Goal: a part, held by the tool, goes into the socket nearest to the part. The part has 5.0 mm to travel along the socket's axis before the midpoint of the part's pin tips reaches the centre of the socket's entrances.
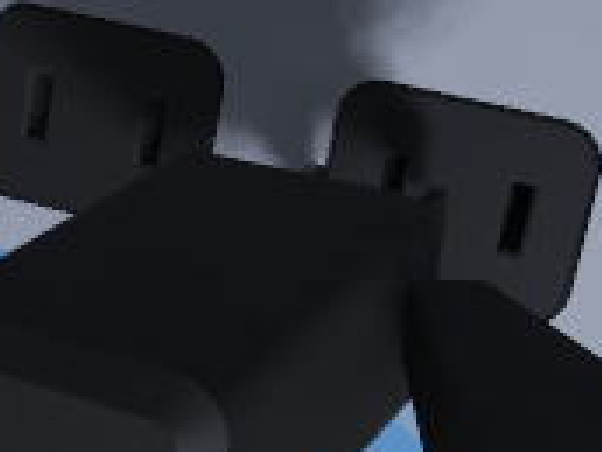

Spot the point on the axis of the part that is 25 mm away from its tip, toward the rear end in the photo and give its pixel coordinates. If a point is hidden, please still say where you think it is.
(257, 301)
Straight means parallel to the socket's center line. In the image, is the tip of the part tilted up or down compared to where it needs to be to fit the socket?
up
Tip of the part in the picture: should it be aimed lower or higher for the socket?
lower
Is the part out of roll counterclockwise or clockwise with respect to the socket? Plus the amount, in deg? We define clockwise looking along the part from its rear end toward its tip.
5.9° counterclockwise
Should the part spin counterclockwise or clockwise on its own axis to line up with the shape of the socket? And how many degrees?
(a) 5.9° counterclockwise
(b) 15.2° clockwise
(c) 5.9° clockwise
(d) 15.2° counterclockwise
c
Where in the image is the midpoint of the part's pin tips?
(378, 204)
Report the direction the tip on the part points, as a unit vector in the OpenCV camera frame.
[0.51, -0.33, 0.80]
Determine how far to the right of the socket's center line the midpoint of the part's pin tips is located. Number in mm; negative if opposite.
-6.6
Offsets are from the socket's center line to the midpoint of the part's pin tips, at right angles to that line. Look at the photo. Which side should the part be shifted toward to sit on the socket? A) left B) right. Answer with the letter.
B
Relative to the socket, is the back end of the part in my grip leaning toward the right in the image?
No
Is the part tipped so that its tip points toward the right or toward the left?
Its tip points toward the right.
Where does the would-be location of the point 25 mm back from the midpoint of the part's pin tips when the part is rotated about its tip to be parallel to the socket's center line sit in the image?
(327, 270)
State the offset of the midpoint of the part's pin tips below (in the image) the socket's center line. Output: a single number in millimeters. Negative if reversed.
-0.5
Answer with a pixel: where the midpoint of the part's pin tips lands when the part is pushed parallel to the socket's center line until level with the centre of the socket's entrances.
(386, 194)
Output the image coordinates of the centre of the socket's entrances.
(452, 203)
